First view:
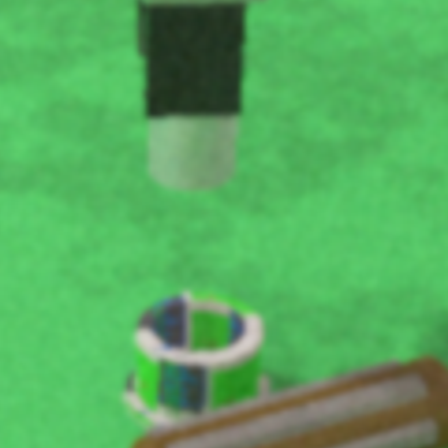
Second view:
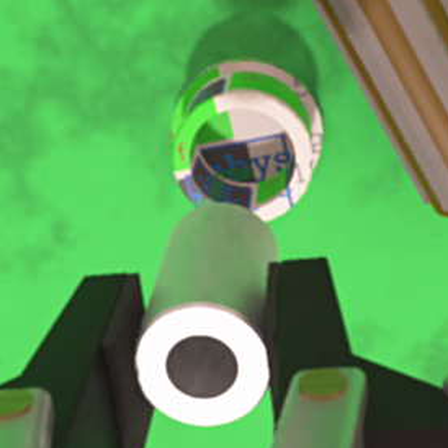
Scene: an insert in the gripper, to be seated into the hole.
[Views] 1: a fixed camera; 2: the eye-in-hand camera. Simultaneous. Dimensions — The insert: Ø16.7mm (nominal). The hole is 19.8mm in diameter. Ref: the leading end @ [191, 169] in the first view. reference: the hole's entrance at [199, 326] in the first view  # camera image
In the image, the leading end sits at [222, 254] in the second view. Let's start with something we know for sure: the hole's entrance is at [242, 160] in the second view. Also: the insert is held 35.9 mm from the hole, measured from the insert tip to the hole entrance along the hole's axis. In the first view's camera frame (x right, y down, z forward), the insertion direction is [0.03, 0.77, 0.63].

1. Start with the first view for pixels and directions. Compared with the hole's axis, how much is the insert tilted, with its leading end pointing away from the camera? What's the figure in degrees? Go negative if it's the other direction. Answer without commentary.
0

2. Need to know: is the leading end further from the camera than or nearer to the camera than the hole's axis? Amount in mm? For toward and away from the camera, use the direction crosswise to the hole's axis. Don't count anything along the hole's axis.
Further, 0.9 mm

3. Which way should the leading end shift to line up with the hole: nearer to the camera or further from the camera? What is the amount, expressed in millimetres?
Nearer, 0.9 mm
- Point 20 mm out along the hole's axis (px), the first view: [202, 242]
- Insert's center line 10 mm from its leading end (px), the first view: [193, 123]
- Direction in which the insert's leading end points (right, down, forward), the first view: [0.03, 0.77, 0.63]
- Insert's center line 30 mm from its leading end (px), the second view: [203, 358]
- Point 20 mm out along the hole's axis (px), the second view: [235, 199]
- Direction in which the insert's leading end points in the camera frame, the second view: [0.08, -0.32, 0.94]
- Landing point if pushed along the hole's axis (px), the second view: [237, 173]
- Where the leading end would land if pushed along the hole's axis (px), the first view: [186, 323]
